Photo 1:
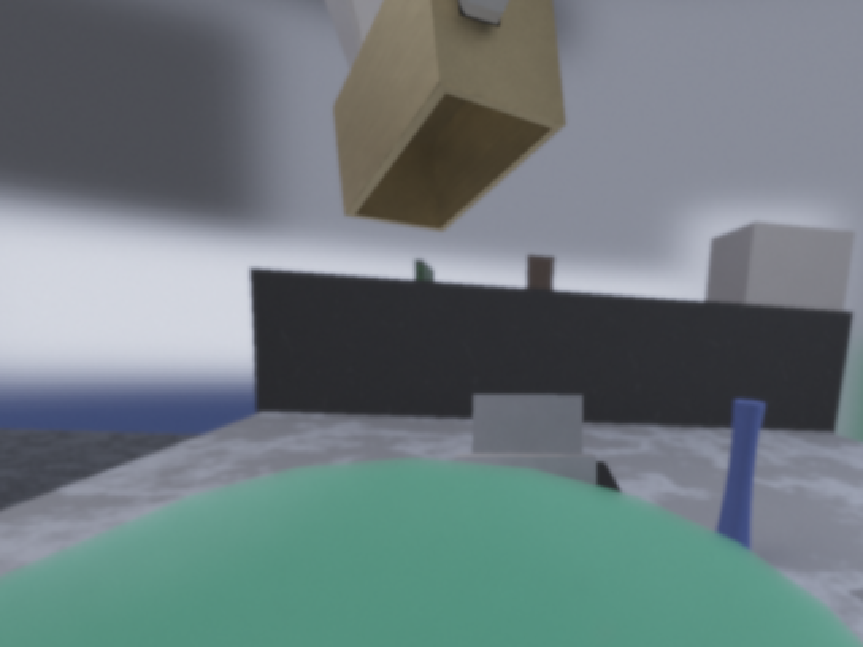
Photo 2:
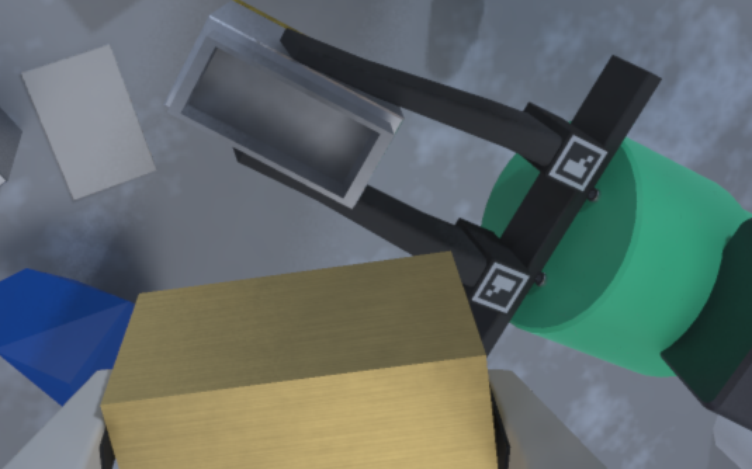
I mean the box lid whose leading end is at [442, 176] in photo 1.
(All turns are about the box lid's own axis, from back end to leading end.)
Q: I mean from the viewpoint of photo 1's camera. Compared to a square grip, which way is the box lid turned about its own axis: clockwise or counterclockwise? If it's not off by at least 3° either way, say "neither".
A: Clockwise
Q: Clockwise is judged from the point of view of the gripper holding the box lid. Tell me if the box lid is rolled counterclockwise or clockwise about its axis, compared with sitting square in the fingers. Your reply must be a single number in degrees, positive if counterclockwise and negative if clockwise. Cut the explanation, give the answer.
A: 9
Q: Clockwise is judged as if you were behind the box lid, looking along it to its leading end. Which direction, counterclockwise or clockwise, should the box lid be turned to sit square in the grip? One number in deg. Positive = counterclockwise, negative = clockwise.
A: -9
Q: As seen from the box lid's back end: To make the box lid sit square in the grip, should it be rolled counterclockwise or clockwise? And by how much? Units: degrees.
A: 9° clockwise
